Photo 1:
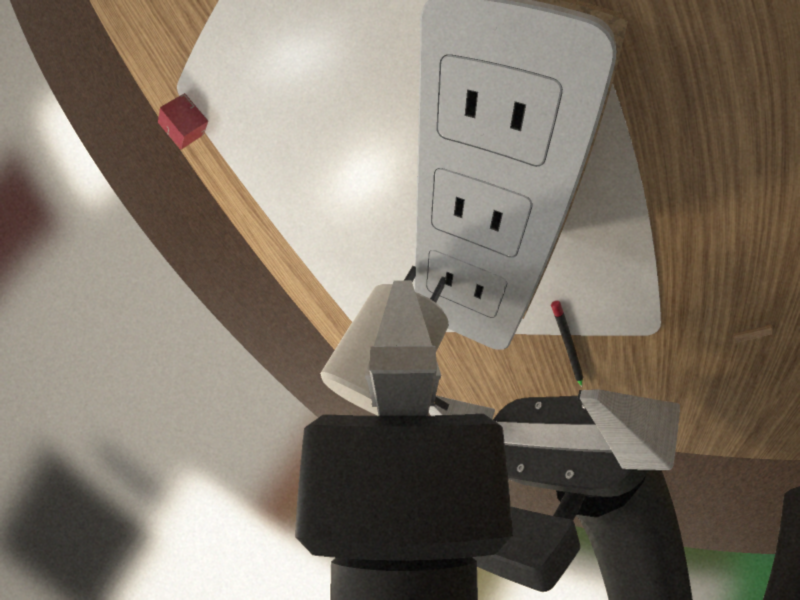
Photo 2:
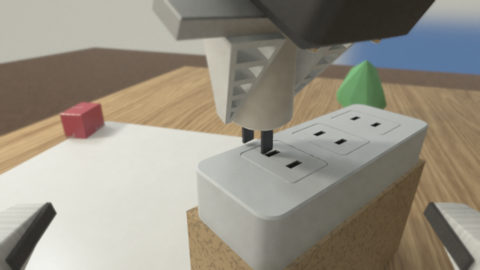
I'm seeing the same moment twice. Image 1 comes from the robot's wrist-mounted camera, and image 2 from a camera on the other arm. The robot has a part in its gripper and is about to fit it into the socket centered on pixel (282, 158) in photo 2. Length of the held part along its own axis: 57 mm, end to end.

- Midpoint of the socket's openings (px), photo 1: [463, 285]
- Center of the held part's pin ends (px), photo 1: [428, 275]
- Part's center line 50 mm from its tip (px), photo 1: [368, 383]
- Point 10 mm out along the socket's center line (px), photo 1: [453, 303]
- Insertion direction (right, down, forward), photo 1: [0.49, -0.70, 0.52]
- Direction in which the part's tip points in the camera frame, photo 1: [0.45, -0.77, 0.45]
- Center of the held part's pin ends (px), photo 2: [257, 146]
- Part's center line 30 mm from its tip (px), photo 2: [257, 86]
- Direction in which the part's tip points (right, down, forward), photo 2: [0.03, 0.87, 0.50]
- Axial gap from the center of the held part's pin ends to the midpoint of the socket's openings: 0.7 mm
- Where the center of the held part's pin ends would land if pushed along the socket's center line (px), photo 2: [257, 147]
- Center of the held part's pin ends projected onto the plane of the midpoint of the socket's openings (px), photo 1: [429, 274]
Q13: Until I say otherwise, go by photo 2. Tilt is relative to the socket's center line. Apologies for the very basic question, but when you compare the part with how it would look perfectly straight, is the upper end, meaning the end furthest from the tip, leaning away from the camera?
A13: No
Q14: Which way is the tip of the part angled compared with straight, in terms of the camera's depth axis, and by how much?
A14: Away from the camera, 6°
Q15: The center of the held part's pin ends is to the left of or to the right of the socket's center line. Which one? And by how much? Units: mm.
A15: Left, 11.9 mm
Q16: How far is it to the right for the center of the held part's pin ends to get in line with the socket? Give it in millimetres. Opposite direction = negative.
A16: 11.9
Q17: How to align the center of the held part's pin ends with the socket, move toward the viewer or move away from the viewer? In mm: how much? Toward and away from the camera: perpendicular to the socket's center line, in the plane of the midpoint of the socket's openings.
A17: Toward, 8.8 mm
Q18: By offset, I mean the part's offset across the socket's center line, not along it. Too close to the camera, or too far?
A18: Too far.
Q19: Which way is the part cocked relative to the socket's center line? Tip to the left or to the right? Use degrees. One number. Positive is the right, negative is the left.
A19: 2
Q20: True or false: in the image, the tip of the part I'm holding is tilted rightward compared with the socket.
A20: True
